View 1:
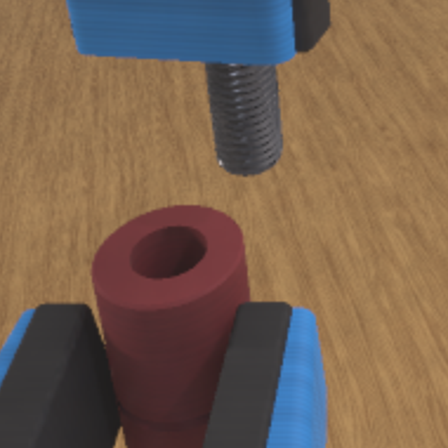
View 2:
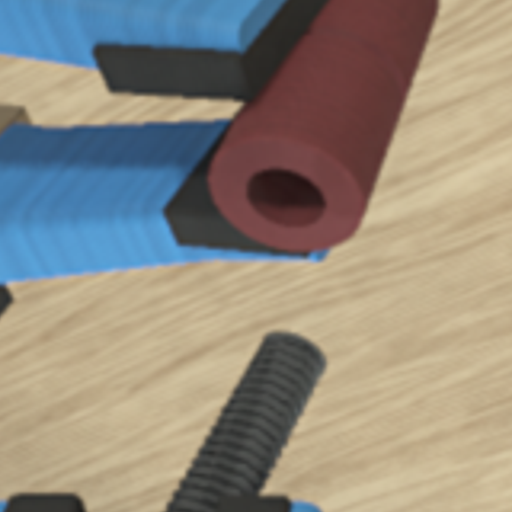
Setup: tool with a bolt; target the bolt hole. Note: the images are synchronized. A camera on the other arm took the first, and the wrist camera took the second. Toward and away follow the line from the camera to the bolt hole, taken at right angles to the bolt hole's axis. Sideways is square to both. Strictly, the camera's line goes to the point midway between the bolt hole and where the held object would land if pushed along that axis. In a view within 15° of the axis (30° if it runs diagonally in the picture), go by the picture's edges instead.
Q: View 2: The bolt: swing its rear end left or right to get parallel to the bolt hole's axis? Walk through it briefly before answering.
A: Tip at (296, 351)
10 mm back along its center line: (254, 427)
If it were straight, that would be at (267, 426)
The difference has a component of 12.0 px left
At about 9.64 px/mm, that's 12.0 / 9.64 = 1.2 mm
Its rear end leans asin(1.2 / 10) = 7° that way, so its tip points right
Answer: right

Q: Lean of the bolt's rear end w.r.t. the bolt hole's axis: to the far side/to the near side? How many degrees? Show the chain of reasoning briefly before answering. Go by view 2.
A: Tip at (296, 351)
10 mm back along its center line: (254, 427)
If it were straight, that would be at (267, 426)
The difference has a component of 6.8 px to the far side
At about 5.51 px/mm, that's 6.8 / 5.51 = 1.2 mm
Its rear end leans asin(1.2 / 10) = 7° that way, so its tip points to the near side
Answer: 7° to the far side

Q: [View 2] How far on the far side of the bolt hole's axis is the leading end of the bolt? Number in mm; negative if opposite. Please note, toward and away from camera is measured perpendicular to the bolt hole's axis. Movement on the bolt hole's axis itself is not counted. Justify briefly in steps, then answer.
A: View 2: tip at (296, 351), bolt hole at (285, 198)
View 1: tip at (250, 153), bolt hole at (169, 251)
Let g be the gap along the axis, d the offset away from view 2's camera, and s the offset to the right in view 2
s ≈ 7.5 mm
In view 2 it looks 15.1 mm out along the axis: 0.74 g + 0.67 d - 0.02 s = 15.1
In view 1 it looks 9.0 mm out along the axis: 0.76 g - 0.52 d + 0.39 s = 9.0
Solving: g = 13.4 mm, d = 7.9 mm
Answer: 7.9
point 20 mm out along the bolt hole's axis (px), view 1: (148, 118)
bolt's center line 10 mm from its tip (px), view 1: (243, 92)
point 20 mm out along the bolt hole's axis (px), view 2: (226, 333)
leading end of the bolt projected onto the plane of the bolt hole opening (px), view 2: (329, 262)
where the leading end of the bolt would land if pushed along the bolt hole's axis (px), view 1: (258, 238)

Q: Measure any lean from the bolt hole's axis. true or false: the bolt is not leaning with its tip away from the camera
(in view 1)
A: false

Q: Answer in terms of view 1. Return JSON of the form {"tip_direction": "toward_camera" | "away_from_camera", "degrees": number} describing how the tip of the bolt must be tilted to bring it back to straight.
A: {"tip_direction": "toward_camera", "degrees": 10}
